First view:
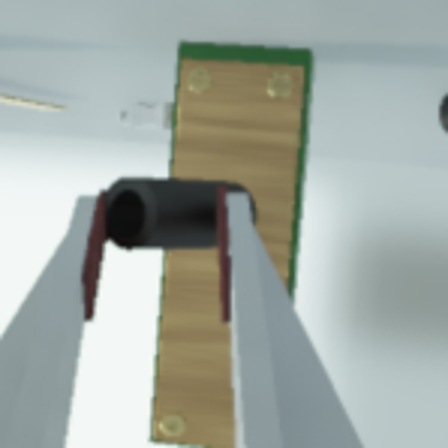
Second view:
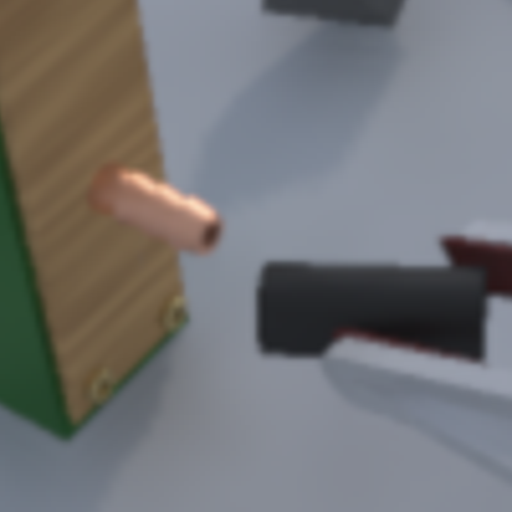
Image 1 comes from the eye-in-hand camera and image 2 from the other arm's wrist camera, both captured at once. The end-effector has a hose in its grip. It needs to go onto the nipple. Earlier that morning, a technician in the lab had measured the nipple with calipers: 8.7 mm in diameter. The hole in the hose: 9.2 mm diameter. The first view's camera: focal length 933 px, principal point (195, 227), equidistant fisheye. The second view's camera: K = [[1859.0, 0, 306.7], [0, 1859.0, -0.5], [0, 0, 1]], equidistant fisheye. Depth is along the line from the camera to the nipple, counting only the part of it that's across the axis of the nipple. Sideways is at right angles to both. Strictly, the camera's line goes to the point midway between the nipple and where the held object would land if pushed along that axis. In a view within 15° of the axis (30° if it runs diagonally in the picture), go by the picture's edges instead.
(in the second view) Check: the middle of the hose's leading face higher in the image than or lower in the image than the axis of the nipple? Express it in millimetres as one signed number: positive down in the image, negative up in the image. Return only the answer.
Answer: 6.7
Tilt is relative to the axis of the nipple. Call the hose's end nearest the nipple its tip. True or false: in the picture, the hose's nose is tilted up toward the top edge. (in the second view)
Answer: False
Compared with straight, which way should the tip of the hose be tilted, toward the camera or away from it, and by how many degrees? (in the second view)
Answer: Away from the camera, 17.1°
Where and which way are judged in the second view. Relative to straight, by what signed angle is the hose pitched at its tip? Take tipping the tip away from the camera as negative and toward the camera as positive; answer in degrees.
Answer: +17.1°
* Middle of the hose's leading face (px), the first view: (229, 214)
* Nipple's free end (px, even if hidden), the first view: (213, 230)
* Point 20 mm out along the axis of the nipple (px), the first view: (200, 234)
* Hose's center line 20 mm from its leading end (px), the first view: (171, 214)
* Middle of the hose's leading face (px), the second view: (263, 308)
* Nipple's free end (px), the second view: (210, 235)
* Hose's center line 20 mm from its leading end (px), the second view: (396, 313)
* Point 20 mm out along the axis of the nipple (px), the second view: (316, 284)
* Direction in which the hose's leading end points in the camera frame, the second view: [-0.99, -0.01, 0.15]
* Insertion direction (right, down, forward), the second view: [-0.81, -0.30, 0.50]
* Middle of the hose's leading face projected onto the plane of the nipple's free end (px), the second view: (193, 275)
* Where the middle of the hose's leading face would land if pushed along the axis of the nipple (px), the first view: (236, 213)
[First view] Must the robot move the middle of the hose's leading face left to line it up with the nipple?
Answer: Yes
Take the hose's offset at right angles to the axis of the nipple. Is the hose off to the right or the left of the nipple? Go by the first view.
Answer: It's off to the right.
